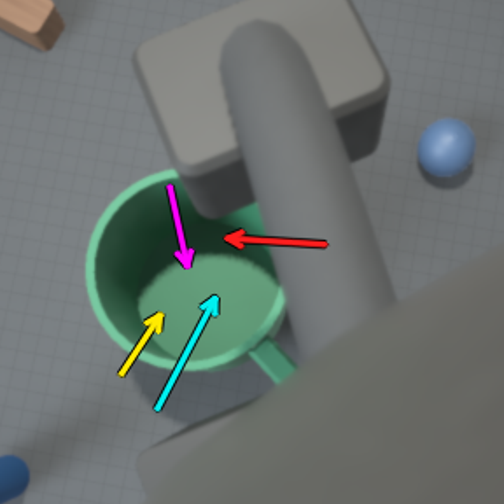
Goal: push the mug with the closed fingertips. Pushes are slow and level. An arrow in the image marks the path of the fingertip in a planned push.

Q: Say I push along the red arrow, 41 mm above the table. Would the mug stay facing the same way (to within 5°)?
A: No.
